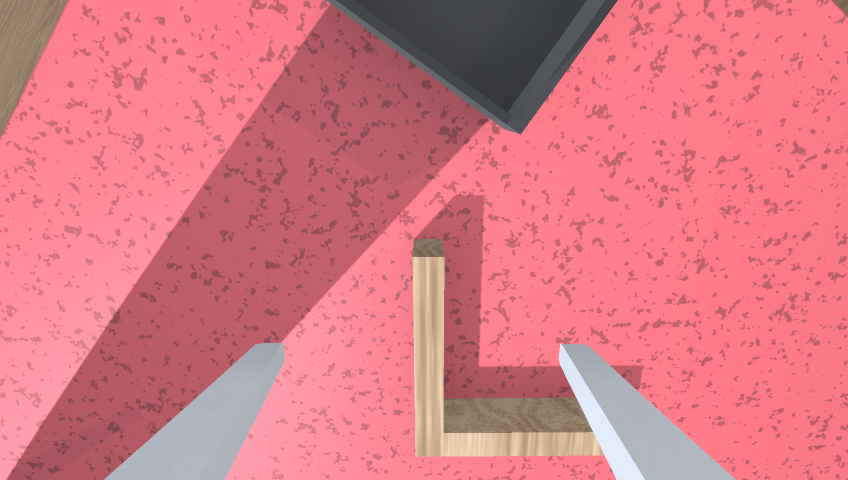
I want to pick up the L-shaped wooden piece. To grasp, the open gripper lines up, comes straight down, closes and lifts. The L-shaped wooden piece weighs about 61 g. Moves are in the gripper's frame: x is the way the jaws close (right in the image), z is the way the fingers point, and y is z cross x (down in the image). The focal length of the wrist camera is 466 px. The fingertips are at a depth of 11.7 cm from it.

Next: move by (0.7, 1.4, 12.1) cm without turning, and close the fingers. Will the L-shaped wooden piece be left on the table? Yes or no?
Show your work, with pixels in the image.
Open fingertips: (367, 253) and (503, 254)
Their height above the table: 2.0 cm
Way in: clear.
The fingers overlap it by 1.1 cm from their tips.
Width at the pads: 1.4 cm
Once gripped, the pads press on it head-on.
Weight: about 61 g
Center of mass: (472, 384), 8.3 cm horizontally from the middle of where it's gripped
The pads can hold that.
Answer: No

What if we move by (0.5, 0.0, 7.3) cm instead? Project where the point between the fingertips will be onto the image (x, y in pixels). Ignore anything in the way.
(436, 258)

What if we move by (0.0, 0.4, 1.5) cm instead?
(422, 336)

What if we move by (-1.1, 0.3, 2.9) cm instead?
(386, 311)
